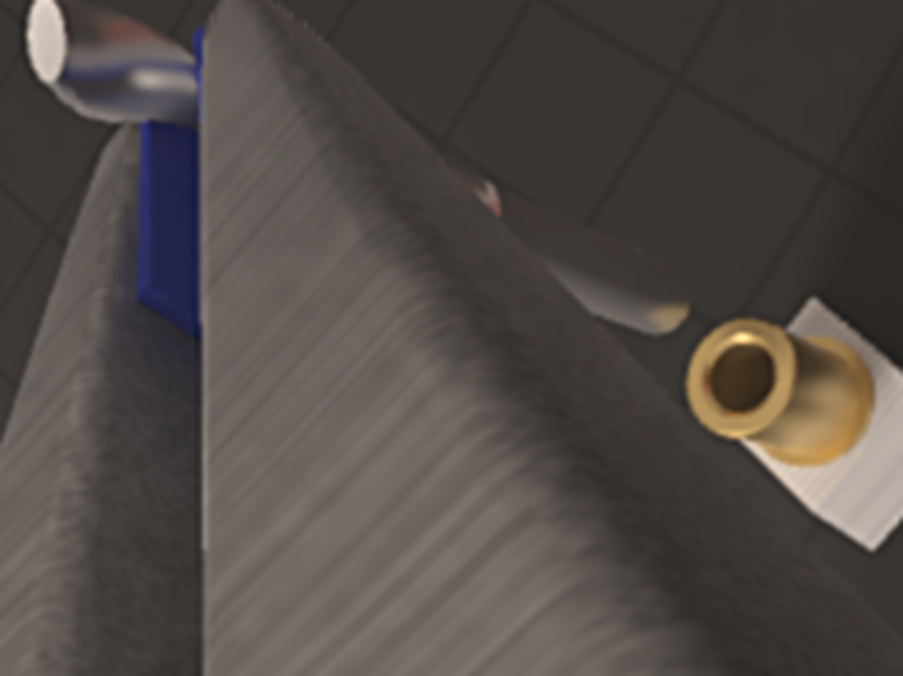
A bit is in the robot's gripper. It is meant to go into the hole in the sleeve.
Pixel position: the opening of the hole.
x=739, y=376

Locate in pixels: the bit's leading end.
x=663, y=300

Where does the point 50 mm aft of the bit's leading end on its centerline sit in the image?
x=457, y=216

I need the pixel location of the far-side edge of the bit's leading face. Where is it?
x=642, y=291

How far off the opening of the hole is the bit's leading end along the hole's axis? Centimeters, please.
1.5 cm

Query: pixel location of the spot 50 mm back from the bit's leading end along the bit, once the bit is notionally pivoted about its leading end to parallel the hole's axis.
x=468, y=212

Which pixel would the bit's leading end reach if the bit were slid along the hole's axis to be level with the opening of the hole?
x=708, y=319

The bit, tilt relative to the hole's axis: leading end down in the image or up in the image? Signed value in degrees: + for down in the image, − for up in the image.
-1.0

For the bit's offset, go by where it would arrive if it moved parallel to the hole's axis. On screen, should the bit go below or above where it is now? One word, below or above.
below

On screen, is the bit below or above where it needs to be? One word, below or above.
above

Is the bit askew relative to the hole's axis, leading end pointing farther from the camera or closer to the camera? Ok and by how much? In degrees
Closer, 1.5°

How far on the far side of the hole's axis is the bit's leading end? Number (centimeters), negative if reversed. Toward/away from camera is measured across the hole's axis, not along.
0.9

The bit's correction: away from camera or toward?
Toward the camera.
